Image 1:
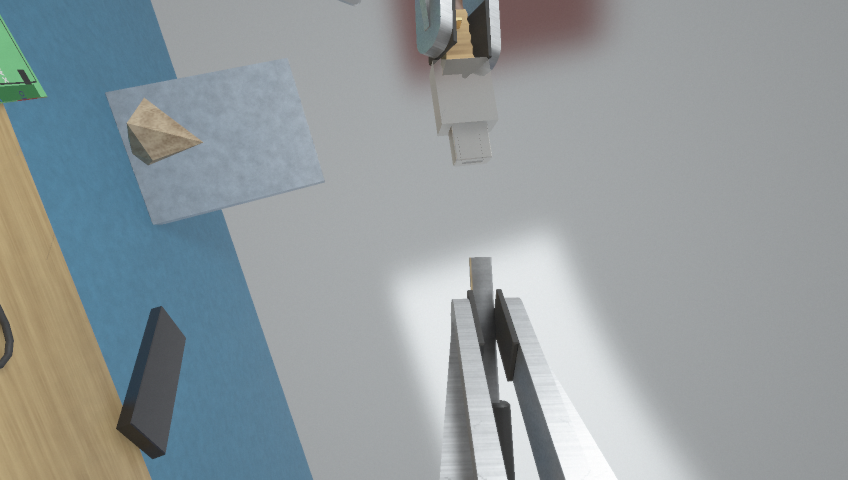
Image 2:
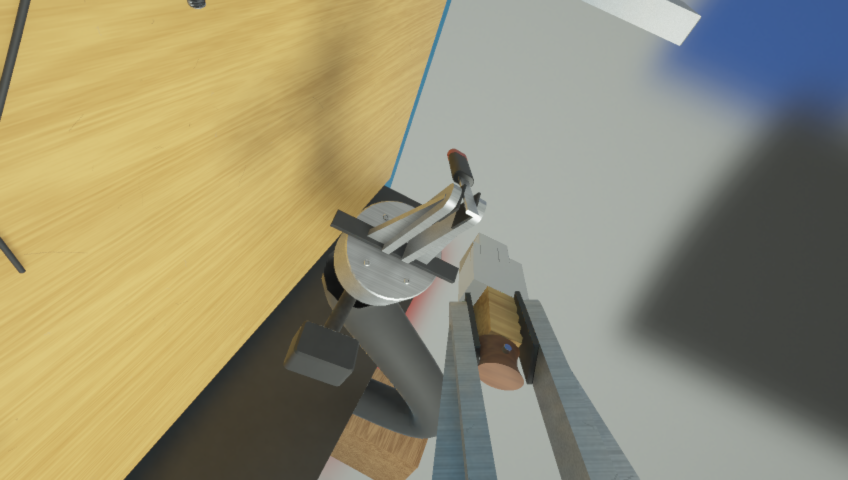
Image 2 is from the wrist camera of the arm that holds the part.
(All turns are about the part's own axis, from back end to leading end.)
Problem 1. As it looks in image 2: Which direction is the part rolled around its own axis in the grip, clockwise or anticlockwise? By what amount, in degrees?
clockwise, 27°
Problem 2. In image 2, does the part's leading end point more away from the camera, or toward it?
away
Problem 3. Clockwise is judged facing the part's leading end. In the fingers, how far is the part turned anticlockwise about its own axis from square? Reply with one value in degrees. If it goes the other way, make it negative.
27
